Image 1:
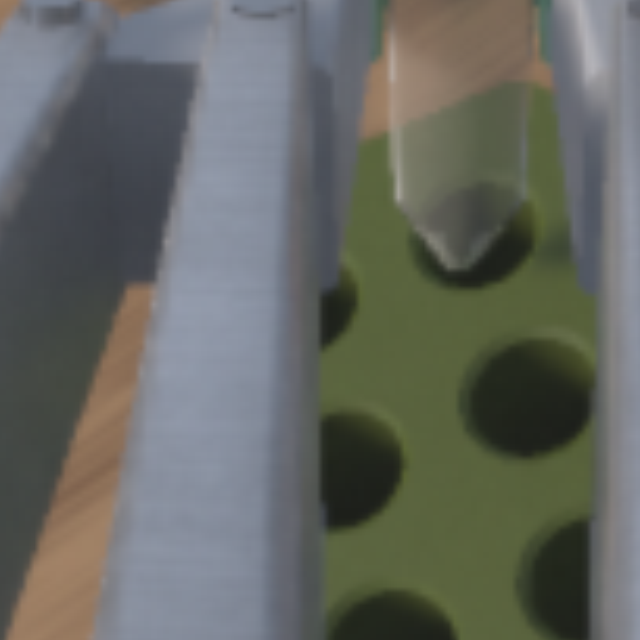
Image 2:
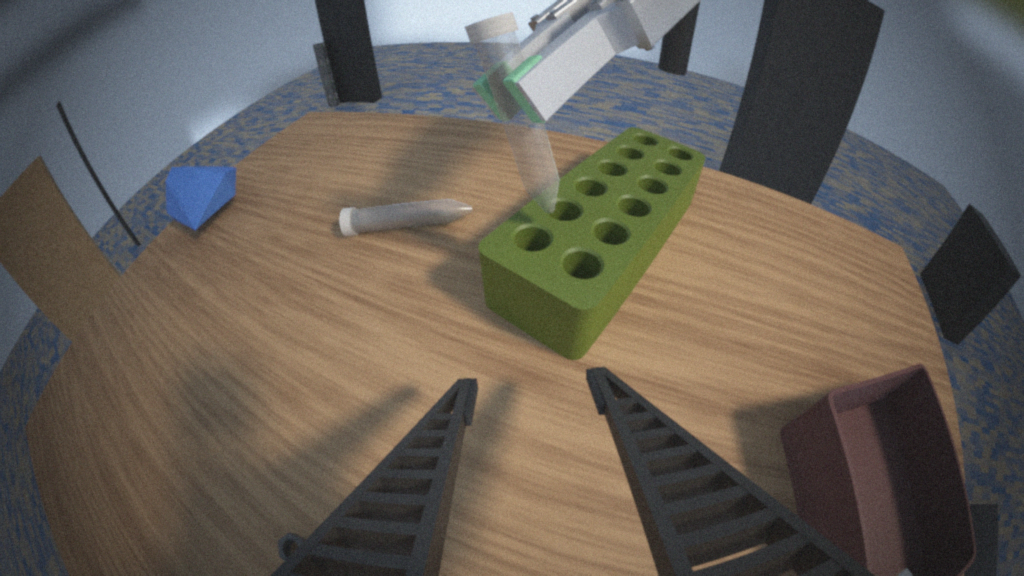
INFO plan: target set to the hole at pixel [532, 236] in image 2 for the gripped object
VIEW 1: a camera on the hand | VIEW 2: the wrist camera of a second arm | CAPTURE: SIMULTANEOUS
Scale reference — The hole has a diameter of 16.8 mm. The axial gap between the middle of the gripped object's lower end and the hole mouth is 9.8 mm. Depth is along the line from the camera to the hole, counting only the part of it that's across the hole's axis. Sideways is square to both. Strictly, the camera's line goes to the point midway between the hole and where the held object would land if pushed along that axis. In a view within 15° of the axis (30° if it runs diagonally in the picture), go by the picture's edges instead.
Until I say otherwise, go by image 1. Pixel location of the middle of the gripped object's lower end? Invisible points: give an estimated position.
(458, 258)
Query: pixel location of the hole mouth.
(476, 230)
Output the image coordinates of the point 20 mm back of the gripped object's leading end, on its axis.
(459, 154)
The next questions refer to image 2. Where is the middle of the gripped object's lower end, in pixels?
(549, 211)
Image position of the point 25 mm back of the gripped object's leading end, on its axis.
(535, 161)
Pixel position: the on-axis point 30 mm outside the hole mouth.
(533, 181)
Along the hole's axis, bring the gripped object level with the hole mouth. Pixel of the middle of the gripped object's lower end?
(548, 227)
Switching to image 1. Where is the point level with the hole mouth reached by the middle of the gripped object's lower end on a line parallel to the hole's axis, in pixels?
(480, 294)
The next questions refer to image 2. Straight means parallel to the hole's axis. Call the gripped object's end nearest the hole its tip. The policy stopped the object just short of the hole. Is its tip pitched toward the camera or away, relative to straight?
Its tip is pitched toward the camera.
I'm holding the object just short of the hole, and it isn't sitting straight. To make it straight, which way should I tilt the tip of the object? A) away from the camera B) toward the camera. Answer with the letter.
A
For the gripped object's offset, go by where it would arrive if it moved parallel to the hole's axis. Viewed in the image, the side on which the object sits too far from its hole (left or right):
Right
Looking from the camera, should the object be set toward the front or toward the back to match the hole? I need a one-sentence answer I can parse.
It should be set toward the front.
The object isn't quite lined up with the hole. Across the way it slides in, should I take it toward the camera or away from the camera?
toward
